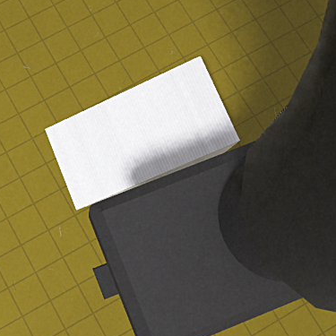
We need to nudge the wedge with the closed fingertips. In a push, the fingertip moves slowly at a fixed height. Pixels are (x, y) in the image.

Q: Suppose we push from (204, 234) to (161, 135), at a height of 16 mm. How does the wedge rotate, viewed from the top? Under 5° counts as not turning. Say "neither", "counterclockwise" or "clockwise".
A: neither
